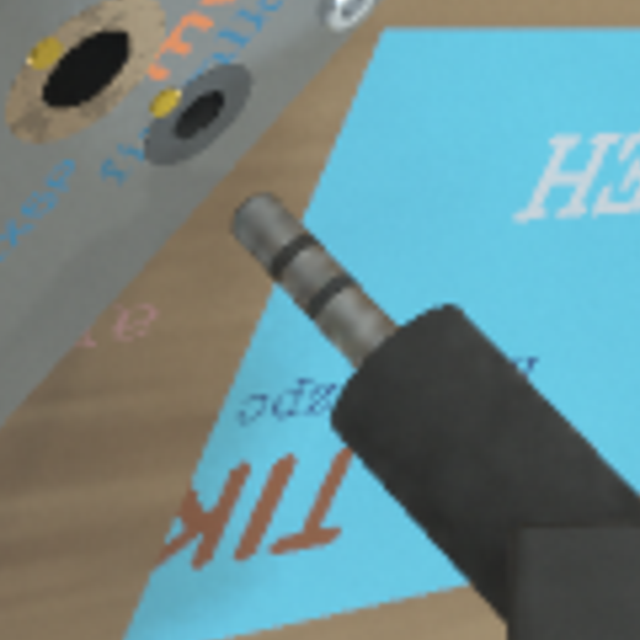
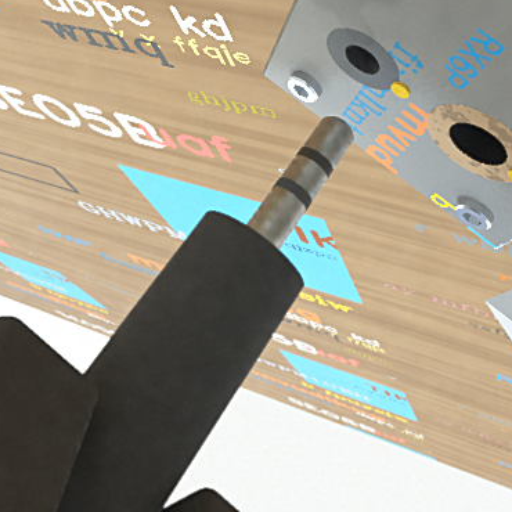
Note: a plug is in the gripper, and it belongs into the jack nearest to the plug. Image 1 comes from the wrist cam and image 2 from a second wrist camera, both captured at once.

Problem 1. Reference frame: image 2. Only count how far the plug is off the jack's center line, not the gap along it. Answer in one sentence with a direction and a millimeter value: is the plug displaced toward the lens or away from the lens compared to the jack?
It is displaced 1 mm toward the lens.

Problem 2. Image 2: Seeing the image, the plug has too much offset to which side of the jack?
The right

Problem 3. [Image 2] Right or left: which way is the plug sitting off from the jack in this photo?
right
